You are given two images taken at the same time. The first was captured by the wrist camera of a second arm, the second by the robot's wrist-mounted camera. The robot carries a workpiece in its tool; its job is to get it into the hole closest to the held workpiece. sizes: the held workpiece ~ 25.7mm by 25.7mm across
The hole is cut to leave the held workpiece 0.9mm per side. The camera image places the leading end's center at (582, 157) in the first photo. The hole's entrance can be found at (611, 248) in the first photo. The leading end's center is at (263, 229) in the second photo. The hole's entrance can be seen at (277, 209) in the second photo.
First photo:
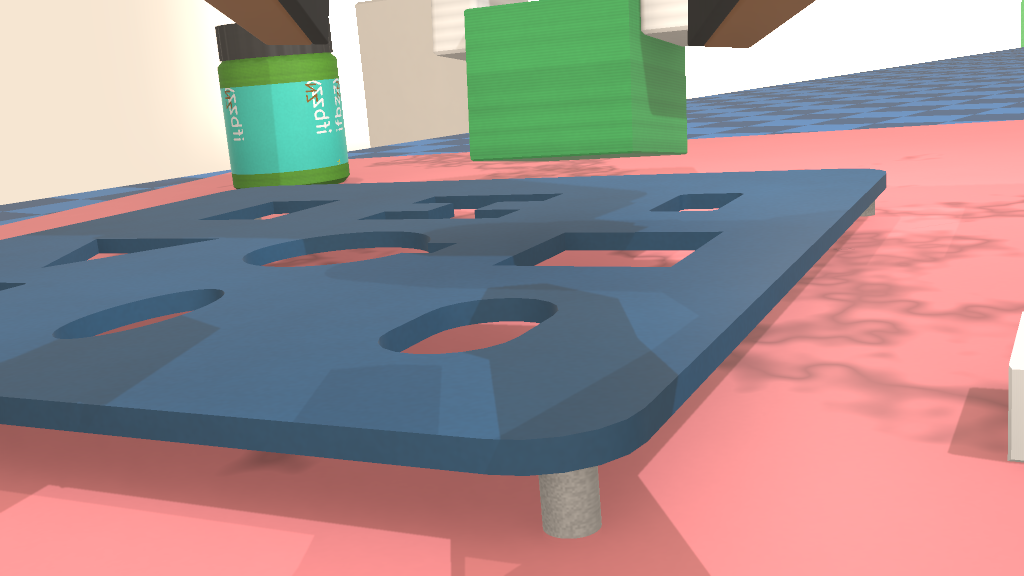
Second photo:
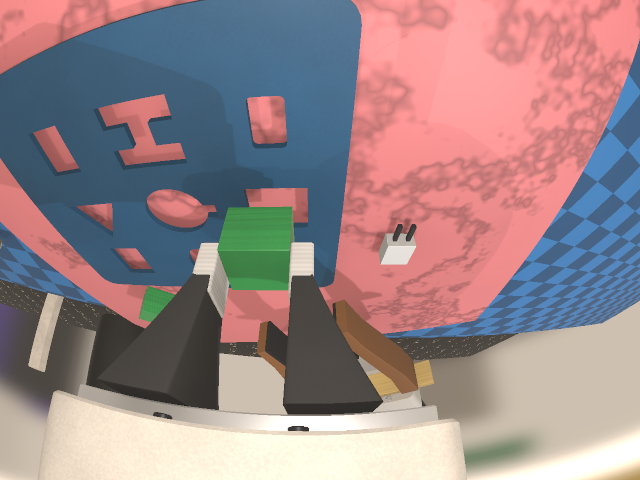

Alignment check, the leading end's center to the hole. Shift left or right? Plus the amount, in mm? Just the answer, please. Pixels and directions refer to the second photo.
right, 5.5 mm
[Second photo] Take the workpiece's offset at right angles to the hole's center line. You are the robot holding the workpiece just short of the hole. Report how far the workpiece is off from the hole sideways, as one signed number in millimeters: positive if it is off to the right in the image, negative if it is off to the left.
-5.5 mm
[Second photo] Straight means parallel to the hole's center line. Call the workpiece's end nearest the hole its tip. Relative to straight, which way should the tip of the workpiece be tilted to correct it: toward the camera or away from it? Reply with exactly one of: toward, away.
toward
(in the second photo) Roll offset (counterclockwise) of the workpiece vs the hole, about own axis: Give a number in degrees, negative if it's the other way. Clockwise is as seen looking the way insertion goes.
0.0
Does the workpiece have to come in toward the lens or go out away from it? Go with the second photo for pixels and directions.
out
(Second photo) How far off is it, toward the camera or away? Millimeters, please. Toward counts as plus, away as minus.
+2.3 mm
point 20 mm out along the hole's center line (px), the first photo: (603, 116)
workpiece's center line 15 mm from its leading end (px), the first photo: (579, 59)
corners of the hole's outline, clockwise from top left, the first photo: (491, 265), (564, 232), (723, 231), (670, 267)
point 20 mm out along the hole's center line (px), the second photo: (275, 245)
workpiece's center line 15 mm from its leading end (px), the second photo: (259, 256)
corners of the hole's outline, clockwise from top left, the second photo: (243, 189), (307, 187), (308, 227), (253, 228)
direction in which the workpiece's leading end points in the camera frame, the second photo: [-0.02, -0.74, 0.67]
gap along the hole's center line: 13.6 mm
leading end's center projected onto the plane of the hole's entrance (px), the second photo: (266, 205)
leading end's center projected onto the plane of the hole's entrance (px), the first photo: (588, 244)
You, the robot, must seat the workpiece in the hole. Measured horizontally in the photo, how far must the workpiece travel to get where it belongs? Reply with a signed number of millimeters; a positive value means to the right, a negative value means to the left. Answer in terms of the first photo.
+3.5 mm
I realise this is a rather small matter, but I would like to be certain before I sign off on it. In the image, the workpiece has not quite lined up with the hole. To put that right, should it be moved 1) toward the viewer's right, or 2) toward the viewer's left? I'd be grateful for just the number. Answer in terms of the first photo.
1
